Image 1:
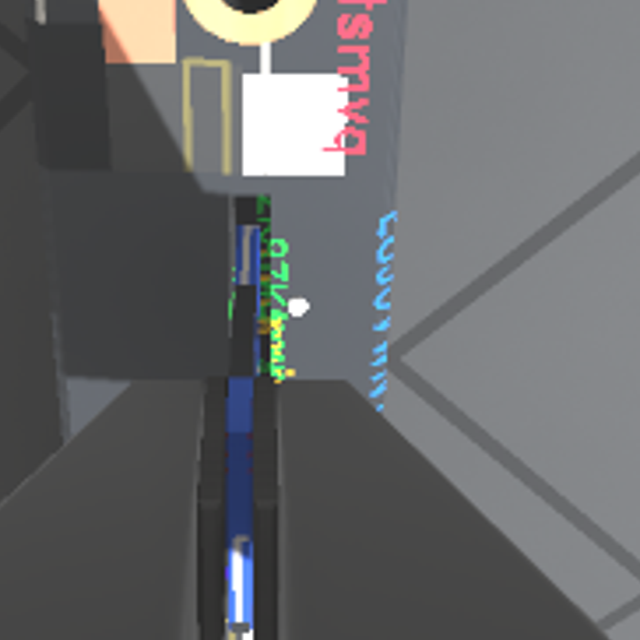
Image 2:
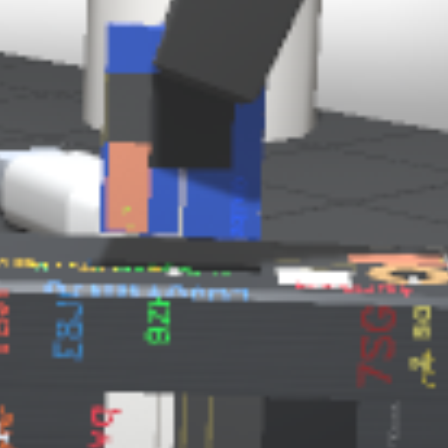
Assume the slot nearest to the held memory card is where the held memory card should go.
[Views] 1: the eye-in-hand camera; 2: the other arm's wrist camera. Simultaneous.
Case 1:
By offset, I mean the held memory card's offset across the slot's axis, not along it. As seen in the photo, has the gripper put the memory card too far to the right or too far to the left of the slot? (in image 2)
It has put it too far to the right.

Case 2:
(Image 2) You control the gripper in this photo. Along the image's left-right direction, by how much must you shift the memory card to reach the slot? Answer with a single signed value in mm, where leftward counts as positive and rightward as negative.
+1 mm

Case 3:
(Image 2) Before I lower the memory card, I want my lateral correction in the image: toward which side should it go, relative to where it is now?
The left.
